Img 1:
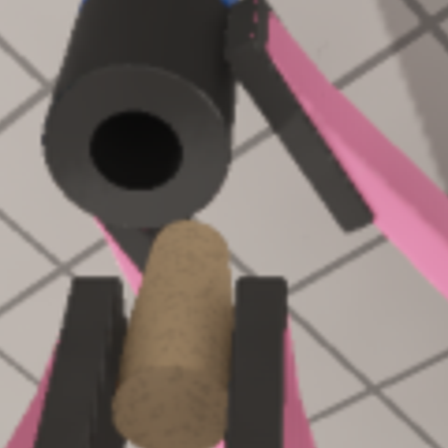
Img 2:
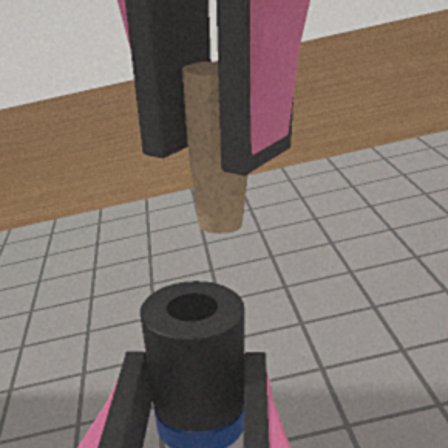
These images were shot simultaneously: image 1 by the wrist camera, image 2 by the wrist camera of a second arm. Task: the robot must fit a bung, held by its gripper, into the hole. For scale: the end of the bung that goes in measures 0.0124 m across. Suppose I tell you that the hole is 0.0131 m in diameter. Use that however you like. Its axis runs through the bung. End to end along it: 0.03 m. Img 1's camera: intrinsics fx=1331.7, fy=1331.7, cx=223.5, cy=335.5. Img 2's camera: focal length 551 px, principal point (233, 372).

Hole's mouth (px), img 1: (136, 151)
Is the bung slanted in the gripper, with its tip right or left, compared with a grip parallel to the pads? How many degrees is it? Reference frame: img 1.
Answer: 1° left
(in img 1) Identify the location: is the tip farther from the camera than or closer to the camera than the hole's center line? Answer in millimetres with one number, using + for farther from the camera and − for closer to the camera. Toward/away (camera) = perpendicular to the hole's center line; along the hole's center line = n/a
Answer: -2.0
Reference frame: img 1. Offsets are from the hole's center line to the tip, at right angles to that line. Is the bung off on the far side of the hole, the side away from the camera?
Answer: No
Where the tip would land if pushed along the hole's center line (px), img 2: (223, 317)
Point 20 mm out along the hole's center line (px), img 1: (120, 234)
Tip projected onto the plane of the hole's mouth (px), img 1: (203, 150)
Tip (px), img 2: (220, 224)
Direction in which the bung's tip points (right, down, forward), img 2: [0.00, 0.78, 0.63]
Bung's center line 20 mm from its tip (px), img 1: (179, 353)
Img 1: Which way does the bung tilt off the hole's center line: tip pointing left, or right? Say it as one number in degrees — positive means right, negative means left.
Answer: 0
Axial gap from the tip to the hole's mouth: 24.3 mm
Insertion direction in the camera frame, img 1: [0.05, -0.63, 0.77]
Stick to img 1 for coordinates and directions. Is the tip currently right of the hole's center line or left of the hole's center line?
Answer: Right
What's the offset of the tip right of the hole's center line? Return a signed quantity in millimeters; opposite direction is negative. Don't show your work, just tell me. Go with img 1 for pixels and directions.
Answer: 9.1
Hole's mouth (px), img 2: (192, 306)
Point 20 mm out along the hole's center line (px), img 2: (186, 233)
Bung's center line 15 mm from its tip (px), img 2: (219, 153)
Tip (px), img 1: (190, 252)
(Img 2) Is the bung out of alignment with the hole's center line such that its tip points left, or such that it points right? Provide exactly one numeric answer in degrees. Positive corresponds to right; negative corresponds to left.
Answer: -1
